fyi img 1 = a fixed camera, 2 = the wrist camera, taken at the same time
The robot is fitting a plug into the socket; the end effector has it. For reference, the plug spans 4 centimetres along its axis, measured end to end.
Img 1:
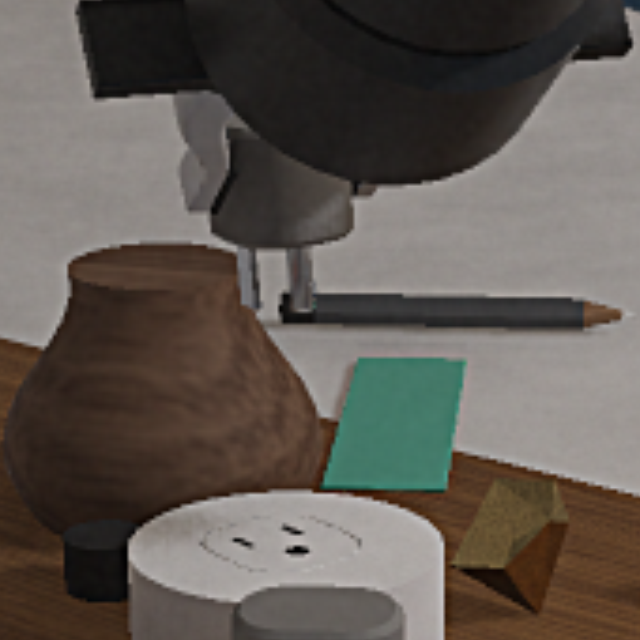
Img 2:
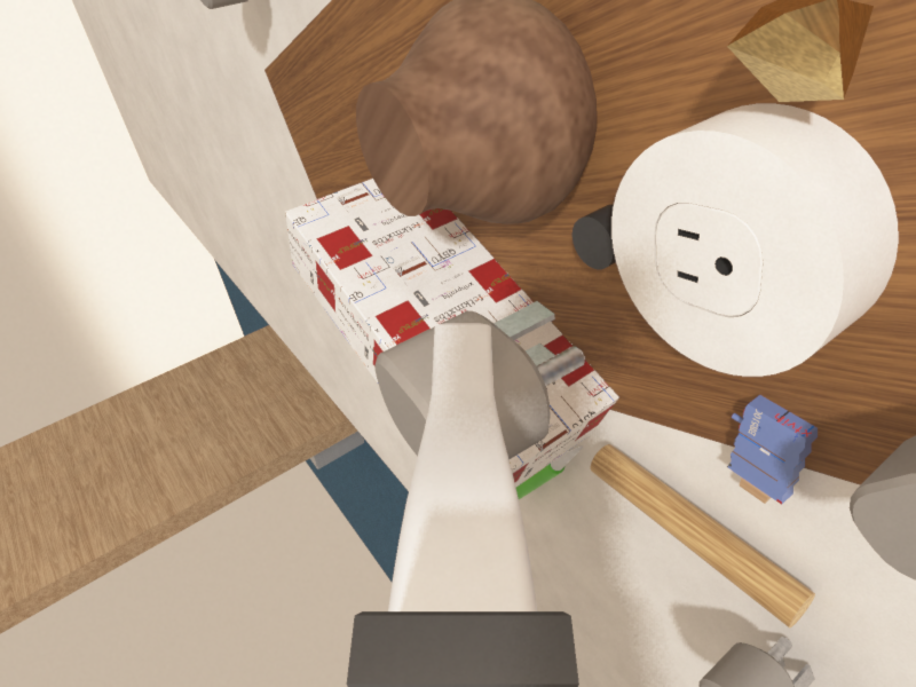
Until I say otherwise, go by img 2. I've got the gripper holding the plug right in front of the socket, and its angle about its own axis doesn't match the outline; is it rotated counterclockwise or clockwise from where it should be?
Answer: It's rotated 8° clockwise from where it should be.

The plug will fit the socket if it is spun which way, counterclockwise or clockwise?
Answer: counterclockwise

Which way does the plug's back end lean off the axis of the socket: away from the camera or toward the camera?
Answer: Away

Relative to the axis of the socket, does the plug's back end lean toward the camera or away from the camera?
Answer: Away

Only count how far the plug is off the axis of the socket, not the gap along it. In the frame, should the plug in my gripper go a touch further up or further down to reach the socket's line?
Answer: down

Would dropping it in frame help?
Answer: Yes

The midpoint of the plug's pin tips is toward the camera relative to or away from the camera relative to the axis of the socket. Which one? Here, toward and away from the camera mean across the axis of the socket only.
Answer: Toward

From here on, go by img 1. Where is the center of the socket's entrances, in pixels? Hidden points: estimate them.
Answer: (281, 543)

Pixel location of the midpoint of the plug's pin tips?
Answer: (289, 306)

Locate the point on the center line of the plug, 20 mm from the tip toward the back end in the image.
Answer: (280, 212)

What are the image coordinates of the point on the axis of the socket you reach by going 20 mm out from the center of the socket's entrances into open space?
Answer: (280, 455)

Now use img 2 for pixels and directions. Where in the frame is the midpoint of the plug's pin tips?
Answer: (562, 341)

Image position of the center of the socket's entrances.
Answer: (704, 260)

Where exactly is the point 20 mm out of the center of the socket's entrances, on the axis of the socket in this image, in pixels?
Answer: (654, 290)

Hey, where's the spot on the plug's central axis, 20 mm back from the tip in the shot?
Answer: (489, 381)

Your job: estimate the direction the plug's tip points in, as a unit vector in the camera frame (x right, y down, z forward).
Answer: [0.84, -0.43, 0.34]

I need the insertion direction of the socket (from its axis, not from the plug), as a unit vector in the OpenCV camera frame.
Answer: [0.80, -0.43, 0.42]

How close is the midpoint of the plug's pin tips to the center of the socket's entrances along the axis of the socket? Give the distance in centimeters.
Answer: 5.3 cm

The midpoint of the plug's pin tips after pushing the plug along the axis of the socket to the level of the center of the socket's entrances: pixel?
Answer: (708, 254)

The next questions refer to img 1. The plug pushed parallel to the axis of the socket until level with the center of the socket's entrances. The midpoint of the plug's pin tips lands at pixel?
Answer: (293, 542)

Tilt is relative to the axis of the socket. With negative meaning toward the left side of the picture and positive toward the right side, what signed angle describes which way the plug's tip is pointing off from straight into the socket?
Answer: +4°
